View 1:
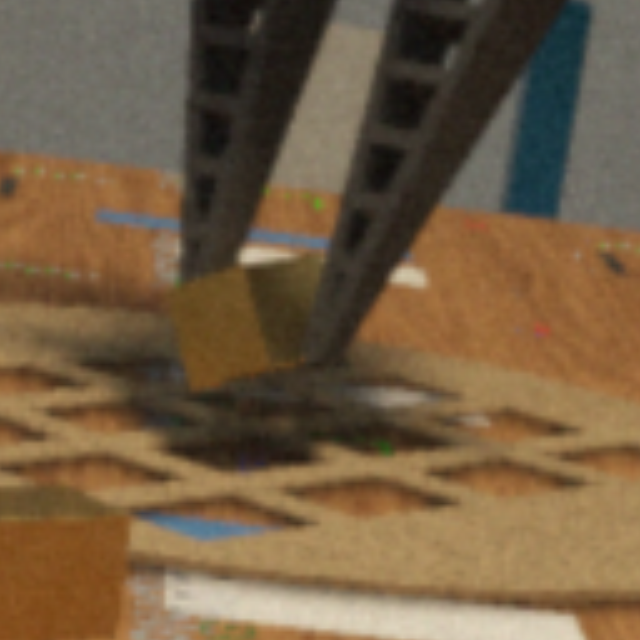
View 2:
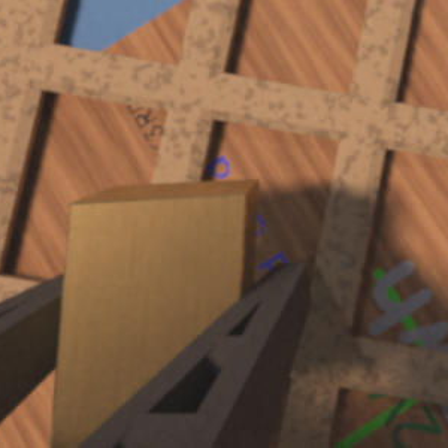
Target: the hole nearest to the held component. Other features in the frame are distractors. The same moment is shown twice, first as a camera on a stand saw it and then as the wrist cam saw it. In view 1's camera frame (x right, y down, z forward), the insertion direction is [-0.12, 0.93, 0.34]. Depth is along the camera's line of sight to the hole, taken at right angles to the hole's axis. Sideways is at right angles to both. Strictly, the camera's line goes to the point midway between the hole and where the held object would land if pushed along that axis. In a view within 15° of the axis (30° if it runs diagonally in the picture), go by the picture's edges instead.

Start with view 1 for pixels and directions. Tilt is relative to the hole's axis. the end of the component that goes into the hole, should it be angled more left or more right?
left
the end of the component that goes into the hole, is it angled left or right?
right
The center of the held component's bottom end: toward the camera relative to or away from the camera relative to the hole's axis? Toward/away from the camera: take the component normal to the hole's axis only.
away
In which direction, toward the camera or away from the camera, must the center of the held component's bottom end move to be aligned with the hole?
toward
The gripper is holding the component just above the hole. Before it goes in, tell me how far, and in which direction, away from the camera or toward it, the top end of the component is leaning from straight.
12.5 degrees, away from the camera
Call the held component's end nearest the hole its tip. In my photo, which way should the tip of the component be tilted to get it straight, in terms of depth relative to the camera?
Away from the camera
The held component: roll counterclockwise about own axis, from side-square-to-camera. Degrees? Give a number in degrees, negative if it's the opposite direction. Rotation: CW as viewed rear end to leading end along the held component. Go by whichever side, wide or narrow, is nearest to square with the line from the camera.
-32.1
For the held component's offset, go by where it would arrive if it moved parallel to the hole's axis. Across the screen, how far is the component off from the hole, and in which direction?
3.8 mm to the right
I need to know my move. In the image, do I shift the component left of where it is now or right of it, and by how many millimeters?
Left of it, 3.8 mm
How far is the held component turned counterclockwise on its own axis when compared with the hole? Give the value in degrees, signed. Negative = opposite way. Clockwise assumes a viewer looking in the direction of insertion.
9.6
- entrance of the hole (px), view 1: (240, 450)
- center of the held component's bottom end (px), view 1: (269, 371)
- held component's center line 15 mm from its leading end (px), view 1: (251, 300)
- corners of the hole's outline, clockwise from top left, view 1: (135, 441), (252, 429), (343, 458), (227, 471)
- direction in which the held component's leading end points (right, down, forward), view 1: [0.26, 0.96, 0.11]
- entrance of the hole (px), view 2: (253, 223)
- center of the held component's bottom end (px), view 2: (185, 276)
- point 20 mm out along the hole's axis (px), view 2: (180, 249)
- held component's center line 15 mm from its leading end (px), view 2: (165, 301)
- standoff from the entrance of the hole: 16.4 mm
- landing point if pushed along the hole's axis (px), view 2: (245, 250)
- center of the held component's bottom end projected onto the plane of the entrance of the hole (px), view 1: (258, 448)
